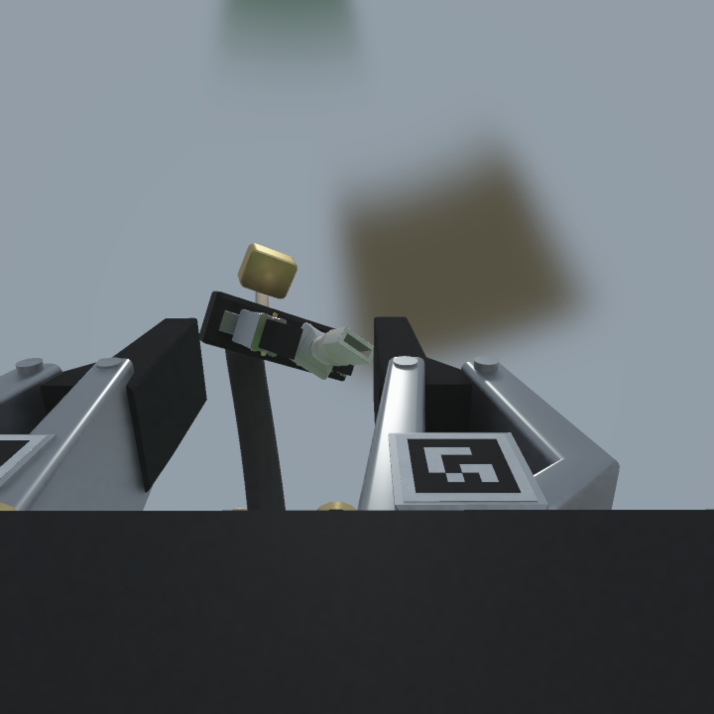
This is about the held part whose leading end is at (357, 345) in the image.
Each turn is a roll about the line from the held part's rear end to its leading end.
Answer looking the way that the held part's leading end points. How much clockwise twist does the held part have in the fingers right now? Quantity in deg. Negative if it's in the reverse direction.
-16
